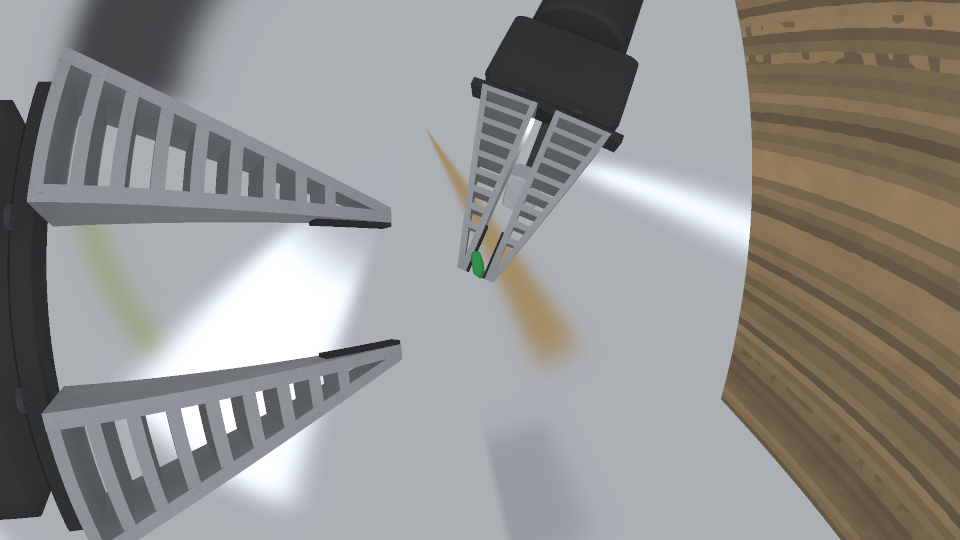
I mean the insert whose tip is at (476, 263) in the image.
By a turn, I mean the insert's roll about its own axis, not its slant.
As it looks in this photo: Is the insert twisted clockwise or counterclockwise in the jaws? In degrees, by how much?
29.8° counterclockwise

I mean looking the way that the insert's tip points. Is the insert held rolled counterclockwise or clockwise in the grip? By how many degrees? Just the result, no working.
29.8° clockwise
